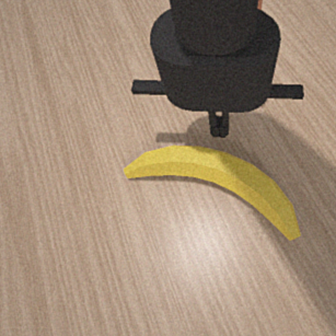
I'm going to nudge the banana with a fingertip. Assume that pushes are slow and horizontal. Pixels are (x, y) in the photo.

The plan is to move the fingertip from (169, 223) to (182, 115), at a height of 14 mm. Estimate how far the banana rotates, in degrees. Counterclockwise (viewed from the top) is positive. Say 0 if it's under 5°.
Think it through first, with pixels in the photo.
In the photo, it goes mostly up.
The center of mass is at (217, 175).
The push's line passes left of the center of mass.
Pushing up, left of the center of mass, turns it clockwise.
Answer: -47
